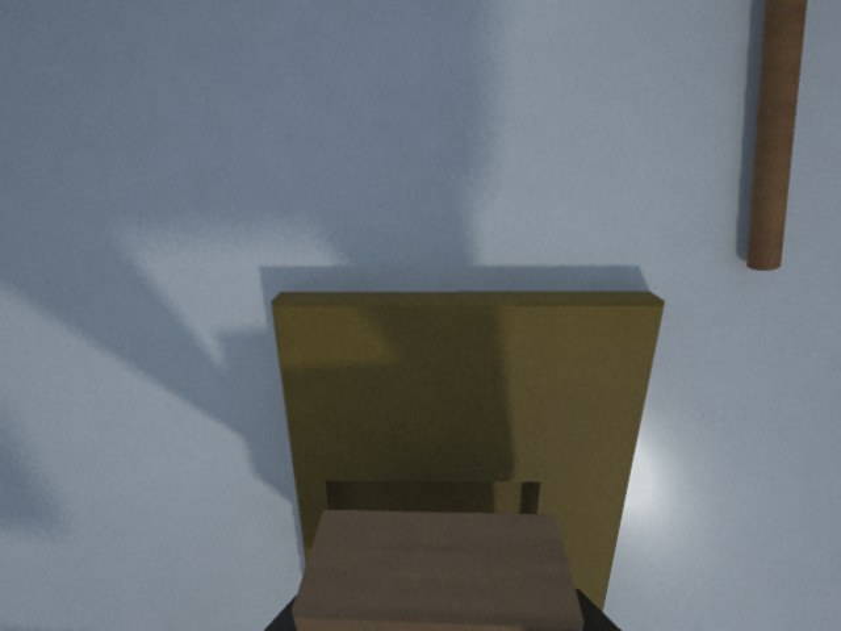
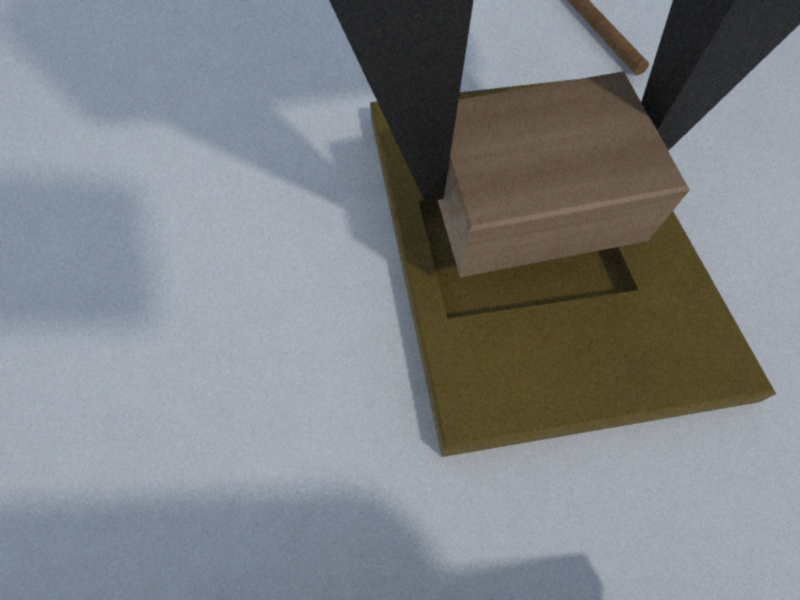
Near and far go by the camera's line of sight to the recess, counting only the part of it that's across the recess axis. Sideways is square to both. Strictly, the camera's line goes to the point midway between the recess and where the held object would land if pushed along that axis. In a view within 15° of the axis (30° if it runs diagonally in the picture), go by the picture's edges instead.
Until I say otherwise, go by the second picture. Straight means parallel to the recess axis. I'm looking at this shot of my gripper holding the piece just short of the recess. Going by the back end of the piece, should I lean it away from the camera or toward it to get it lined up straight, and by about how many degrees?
Away from the camera, 5°
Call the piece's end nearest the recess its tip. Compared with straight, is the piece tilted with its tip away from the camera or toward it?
It's tilted with its tip away from the camera.
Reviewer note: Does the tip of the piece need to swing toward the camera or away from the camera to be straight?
The tip needs to swing 5° toward the camera.
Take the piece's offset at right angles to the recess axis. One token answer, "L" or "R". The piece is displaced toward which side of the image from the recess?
L
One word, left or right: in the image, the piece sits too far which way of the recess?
left
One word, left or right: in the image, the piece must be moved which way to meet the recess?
right
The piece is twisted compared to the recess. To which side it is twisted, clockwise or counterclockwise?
Counterclockwise
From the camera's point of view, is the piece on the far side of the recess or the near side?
The far side
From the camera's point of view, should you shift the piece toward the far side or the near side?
The near side
